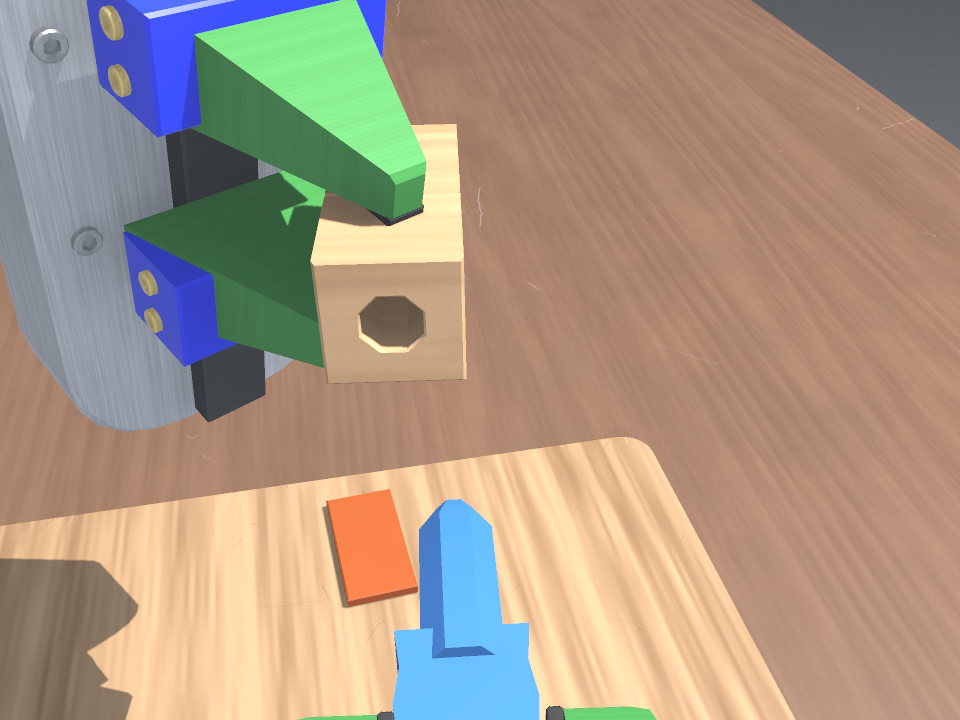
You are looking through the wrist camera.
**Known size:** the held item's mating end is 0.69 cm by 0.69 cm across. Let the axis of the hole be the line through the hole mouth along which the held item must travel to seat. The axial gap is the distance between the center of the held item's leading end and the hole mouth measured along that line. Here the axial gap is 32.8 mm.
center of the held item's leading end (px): (454, 512)
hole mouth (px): (392, 324)
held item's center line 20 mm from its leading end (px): (464, 674)
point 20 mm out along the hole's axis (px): (385, 424)
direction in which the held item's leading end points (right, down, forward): [-0.06, -0.52, 0.85]
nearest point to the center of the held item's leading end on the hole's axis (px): (380, 507)
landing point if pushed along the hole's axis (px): (449, 330)
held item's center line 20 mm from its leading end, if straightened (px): (458, 685)
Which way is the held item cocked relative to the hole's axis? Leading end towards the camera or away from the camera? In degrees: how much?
away, 4°
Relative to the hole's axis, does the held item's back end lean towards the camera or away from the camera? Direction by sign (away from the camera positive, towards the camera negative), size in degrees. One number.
-4
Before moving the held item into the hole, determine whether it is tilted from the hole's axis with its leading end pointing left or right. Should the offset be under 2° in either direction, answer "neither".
neither
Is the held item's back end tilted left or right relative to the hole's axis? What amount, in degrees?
right, 1°
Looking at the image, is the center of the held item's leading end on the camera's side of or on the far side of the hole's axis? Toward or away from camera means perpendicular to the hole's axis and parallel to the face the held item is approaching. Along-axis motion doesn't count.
far side
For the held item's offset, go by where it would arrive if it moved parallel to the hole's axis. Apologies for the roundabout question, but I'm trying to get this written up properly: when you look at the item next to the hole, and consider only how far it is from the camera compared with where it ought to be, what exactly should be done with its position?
Move it closer to the camera
